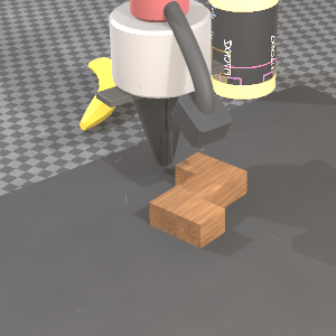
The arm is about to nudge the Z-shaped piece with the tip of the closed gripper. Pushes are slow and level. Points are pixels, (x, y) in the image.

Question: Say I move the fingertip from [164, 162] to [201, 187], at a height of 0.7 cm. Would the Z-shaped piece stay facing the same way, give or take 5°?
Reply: No
